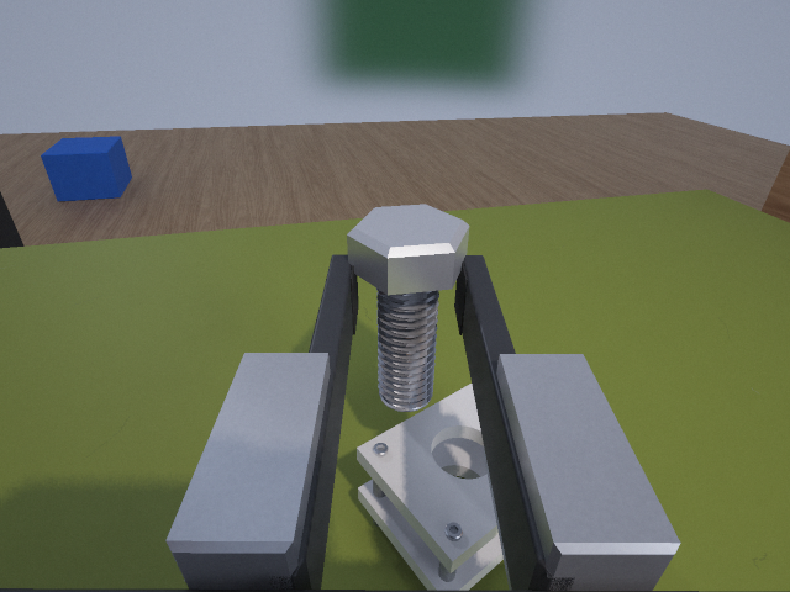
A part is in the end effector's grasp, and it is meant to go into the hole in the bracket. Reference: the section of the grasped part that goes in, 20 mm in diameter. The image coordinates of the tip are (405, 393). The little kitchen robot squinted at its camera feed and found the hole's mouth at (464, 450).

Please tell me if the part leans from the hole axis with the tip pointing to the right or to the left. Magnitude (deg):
1.1 degrees right

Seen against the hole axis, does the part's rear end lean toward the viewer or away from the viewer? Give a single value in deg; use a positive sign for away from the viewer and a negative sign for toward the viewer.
-1.1

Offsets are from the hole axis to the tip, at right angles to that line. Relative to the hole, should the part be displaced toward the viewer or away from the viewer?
Toward the viewer

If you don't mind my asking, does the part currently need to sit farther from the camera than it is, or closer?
closer
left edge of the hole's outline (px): (431, 446)
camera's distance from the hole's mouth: 16.0 cm
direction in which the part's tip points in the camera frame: [0.00, 0.84, 0.54]
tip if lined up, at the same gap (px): (464, 447)
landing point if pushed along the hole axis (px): (405, 396)
